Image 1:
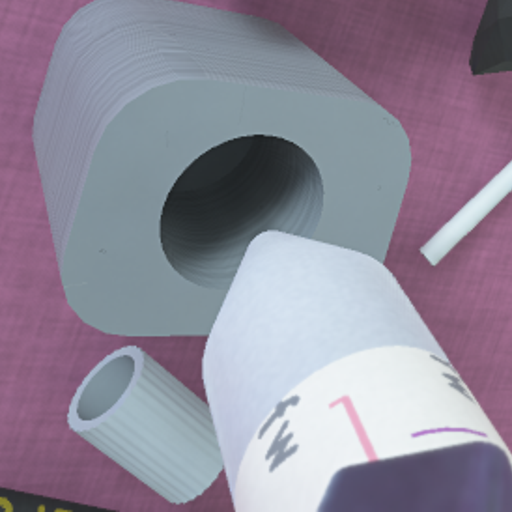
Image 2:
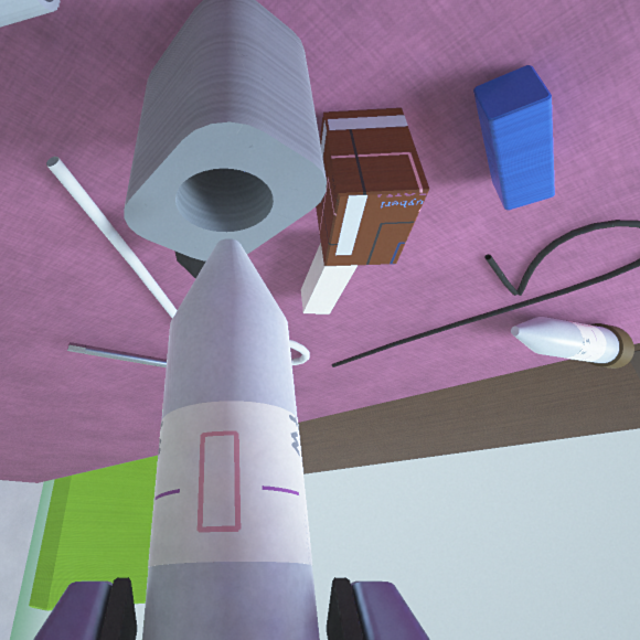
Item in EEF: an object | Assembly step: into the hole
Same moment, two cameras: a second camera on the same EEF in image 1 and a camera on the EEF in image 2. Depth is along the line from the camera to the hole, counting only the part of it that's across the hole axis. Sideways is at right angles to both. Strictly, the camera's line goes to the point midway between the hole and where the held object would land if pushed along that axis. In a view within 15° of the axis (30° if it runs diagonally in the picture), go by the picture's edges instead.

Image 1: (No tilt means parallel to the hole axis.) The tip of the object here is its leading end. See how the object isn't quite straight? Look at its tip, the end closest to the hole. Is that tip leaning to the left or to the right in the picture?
Right
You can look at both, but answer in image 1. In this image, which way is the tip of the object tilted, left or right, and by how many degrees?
Right, 4 degrees
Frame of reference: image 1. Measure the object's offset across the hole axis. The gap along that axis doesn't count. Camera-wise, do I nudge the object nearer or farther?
farther
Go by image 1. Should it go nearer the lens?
No
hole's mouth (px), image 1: [245, 212]
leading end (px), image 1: [268, 250]
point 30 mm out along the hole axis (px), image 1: [326, 338]
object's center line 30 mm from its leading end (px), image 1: [342, 418]
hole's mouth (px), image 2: [224, 203]
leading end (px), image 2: [228, 246]
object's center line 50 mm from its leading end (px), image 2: [230, 542]
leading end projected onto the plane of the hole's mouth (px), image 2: [228, 202]
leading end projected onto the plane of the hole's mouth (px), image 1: [241, 208]
